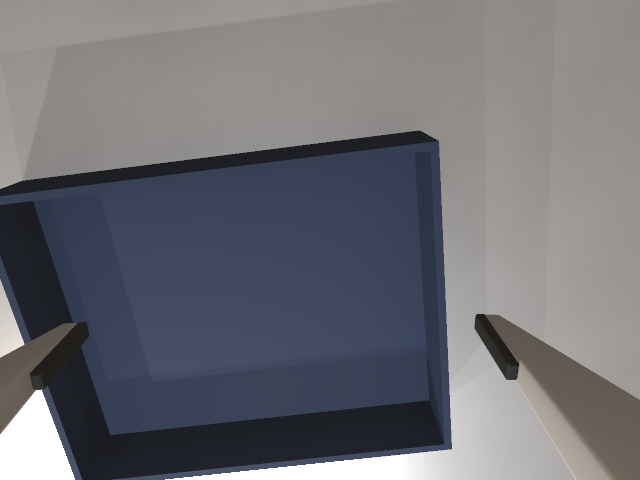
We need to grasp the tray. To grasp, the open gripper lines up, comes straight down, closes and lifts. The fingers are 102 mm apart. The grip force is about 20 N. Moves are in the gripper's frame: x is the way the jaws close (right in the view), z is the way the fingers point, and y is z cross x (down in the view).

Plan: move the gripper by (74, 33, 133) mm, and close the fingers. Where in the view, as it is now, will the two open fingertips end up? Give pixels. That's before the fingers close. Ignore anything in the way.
(341, 257) and (527, 253)

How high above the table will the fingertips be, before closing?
10 mm

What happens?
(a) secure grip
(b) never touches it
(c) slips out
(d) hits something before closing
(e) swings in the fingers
a

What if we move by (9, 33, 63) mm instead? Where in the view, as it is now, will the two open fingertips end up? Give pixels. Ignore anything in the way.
(194, 322) and (442, 317)

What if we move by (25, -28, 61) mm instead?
(218, 176) and (496, 170)

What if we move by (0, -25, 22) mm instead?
(108, 213) and (457, 206)

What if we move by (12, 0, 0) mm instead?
(133, 327) and (518, 319)
